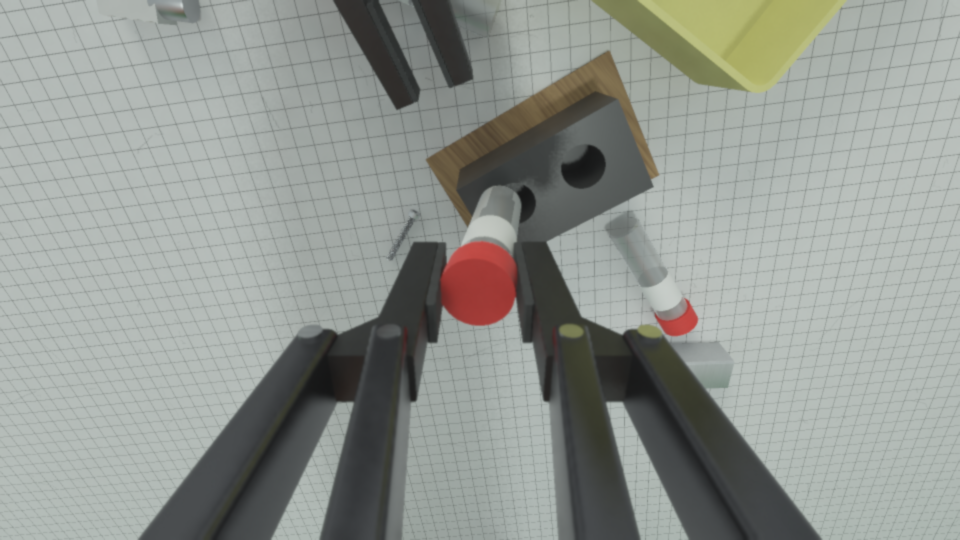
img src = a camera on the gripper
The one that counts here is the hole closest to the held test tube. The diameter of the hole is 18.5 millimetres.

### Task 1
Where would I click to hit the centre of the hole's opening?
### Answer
[514, 204]

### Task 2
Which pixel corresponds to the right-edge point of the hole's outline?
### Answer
[535, 200]

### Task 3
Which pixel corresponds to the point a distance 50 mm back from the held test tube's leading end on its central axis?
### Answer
[485, 258]

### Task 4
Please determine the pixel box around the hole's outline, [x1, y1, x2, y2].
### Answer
[493, 183, 536, 224]

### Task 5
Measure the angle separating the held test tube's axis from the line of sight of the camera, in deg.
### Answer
19 degrees

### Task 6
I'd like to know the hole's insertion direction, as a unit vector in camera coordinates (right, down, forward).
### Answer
[0.00, -0.44, 0.90]

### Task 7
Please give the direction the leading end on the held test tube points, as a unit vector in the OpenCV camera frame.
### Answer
[0.12, -0.45, 0.88]

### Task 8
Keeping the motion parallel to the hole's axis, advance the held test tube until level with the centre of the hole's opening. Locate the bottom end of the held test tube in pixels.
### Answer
[498, 196]

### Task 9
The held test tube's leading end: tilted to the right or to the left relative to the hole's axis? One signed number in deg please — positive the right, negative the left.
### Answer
7

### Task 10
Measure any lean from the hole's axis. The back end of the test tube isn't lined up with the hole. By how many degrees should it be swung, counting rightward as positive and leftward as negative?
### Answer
+7°

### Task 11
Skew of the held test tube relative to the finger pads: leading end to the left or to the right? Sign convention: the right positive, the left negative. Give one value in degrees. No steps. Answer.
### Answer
7

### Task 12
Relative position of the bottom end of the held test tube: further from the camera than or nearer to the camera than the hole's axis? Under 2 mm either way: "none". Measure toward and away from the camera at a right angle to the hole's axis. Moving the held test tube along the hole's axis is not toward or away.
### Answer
Nearer

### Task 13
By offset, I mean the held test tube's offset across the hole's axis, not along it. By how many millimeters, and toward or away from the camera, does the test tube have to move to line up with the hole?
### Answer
5 mm away from the camera.
